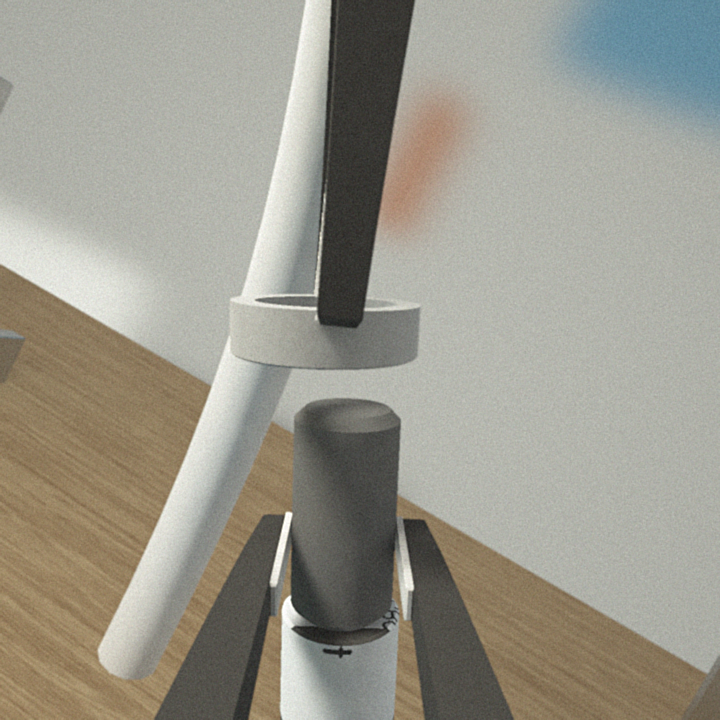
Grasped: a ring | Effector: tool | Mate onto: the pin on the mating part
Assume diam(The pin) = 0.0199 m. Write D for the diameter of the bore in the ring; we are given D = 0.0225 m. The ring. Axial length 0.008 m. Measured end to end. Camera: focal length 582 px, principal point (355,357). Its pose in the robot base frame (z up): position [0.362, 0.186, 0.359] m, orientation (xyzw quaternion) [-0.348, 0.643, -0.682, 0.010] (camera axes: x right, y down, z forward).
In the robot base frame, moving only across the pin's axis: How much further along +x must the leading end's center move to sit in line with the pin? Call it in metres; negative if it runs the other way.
0.0036
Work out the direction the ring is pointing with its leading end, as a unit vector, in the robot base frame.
[-0.32, -0.30, -0.90]
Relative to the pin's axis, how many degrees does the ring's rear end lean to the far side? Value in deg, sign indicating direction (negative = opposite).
-1
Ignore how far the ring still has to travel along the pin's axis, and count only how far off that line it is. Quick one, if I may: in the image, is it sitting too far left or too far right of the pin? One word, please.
left
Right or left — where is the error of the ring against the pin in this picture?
Left
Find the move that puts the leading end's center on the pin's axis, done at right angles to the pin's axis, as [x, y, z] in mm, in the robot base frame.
[3.6, -12.1, 2.5]
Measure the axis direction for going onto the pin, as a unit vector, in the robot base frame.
[-0.33, -0.28, -0.90]
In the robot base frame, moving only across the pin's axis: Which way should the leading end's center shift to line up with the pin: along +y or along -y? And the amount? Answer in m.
-y, 0.0121 m
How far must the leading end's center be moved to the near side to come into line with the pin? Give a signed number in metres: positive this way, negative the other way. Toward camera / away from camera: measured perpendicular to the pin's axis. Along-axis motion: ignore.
-0.0121
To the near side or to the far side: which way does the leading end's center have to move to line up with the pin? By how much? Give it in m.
far side, 0.0121 m
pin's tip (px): (348,407)
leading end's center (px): (324,352)
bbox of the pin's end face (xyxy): [305, 398, 390, 418]
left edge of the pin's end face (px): (305,406)
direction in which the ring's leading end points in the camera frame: [-0.04, 0.98, 0.17]
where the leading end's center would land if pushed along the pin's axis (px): (322,423)
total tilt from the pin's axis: 1°
